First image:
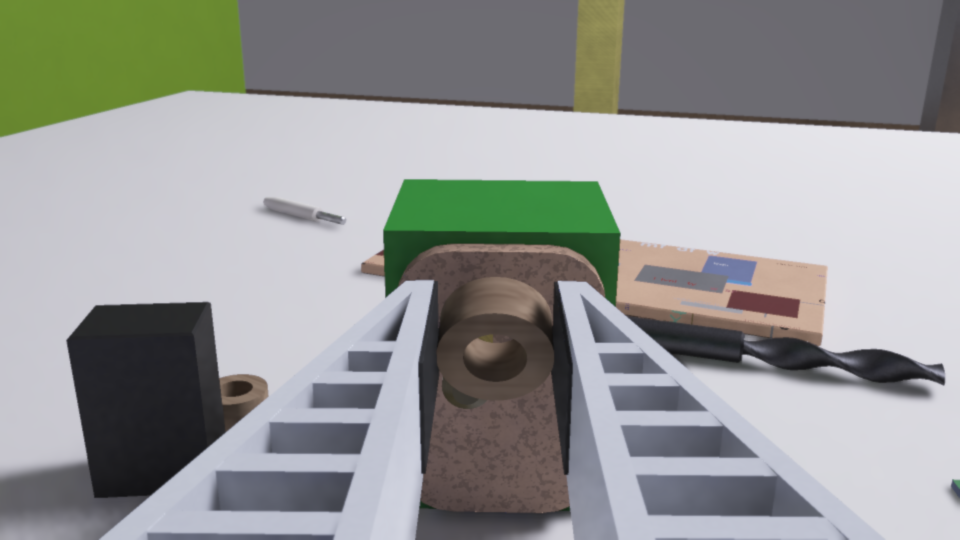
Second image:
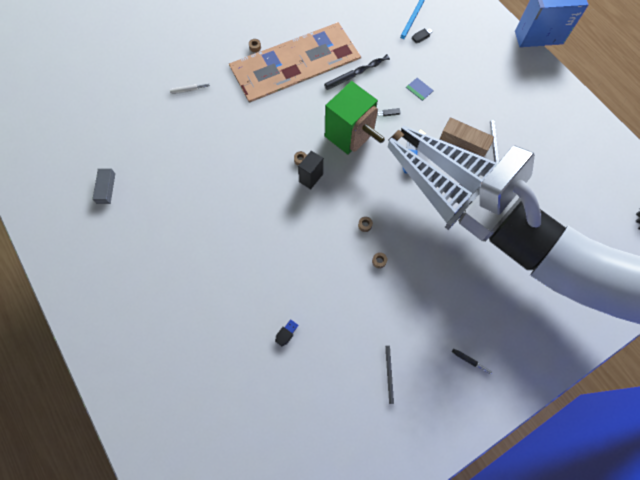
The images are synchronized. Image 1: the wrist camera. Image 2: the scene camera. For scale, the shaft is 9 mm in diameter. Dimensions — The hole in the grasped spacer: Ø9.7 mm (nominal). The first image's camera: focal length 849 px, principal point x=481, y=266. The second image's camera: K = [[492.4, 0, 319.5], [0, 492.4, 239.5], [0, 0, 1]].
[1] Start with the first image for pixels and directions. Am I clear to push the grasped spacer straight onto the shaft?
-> Not yet. Swing the grasped spacer's tail end 16 degrees toward the viewer, pivoting on its leading end. Move the grasped spacer 4.4 mm to the left and 17.6 mm away from the viewer. Then guide it straight on.
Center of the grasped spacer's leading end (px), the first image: x=496, y=320
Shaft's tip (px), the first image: x=466, y=392
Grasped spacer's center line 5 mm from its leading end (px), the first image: x=495, y=341
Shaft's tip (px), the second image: x=383, y=141
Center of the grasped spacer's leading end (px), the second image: x=393, y=134
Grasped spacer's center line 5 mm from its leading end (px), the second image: x=396, y=137
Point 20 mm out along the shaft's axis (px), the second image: x=396, y=150
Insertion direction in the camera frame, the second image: [-0.74, -0.63, 0.24]
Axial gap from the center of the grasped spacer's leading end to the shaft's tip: 8.2 mm
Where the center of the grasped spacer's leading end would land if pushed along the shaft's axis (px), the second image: x=388, y=130
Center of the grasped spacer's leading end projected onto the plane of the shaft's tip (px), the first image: x=496, y=300

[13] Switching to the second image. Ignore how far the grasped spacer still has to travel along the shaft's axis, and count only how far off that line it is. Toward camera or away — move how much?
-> 12.5 mm away from the camera.

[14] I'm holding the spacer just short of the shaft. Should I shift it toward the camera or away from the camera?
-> I should shift it away from the camera.

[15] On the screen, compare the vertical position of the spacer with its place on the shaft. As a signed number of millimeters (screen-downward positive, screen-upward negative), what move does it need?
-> +13.2 mm
